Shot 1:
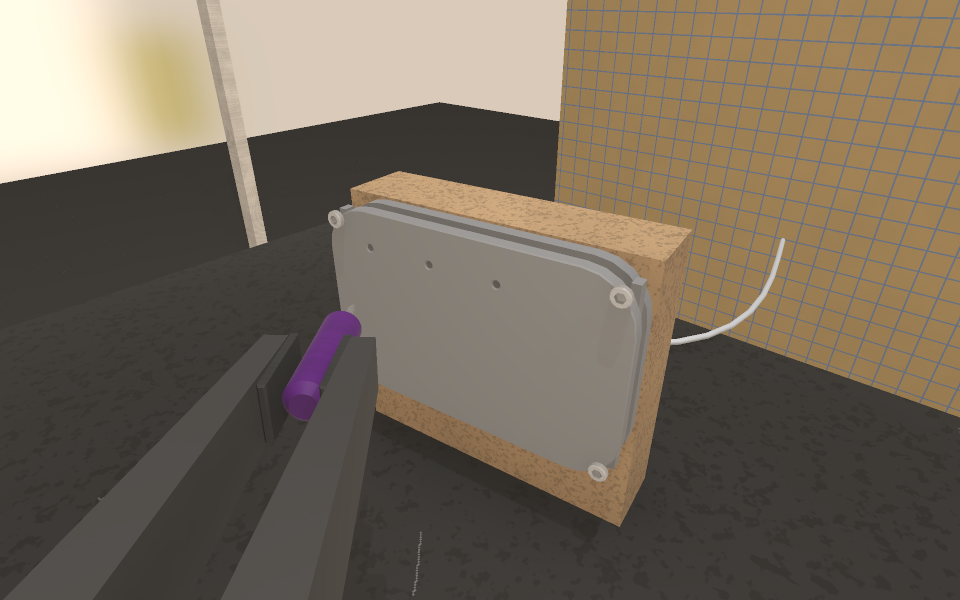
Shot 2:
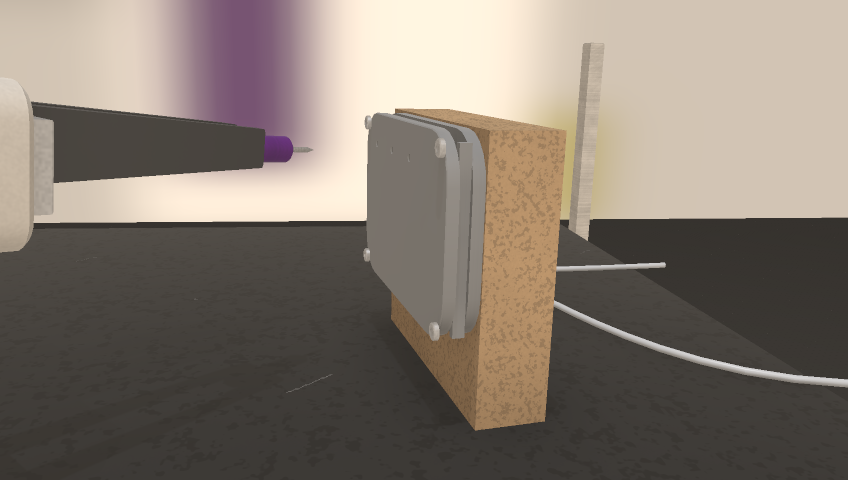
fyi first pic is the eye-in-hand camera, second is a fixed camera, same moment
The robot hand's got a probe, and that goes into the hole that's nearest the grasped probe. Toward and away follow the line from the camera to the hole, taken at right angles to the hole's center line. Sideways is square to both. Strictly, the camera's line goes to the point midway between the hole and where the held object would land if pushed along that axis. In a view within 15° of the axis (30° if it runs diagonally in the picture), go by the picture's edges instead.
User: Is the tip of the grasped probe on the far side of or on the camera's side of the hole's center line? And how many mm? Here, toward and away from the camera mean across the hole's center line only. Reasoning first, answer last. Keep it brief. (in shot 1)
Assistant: Shot 1: tip at (353, 304), hole at (428, 265)
Shot 2: tip at (313, 149), hole at (391, 149)
Let g be the gap along the axis, d the offset away from shot 1's camera, and s the offset downward in shot 1
s ≈ -1.1 mm
In shot 1 it looks 24.7 mm out along the axis: 0.71 g + 0.7 d = 24.7
In shot 2 it looks 32.4 mm out along the axis: 0.97 g + 0.22 d - 0.13 s = 32.4
Solving: g = 32.8 mm, d = 2.0 mm
Final answer: 2.0 mm to the far side
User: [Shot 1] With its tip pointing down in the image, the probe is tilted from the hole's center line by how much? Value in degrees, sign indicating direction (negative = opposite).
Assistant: -15
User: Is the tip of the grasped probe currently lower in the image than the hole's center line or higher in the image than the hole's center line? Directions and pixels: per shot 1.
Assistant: Higher
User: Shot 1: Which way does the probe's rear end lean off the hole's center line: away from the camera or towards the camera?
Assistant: Towards
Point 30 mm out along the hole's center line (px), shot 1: (366, 301)
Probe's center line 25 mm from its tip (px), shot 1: (333, 345)
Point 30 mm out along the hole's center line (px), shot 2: (321, 150)
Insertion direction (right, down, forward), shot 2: [0.95, -0.04, 0.29]
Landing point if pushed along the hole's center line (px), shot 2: (390, 149)
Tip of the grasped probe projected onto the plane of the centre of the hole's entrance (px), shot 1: (423, 264)
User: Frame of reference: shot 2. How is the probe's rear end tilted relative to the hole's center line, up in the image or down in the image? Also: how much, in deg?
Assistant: 1° up
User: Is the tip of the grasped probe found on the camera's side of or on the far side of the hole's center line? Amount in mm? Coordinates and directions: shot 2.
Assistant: 2.0 mm to the far side
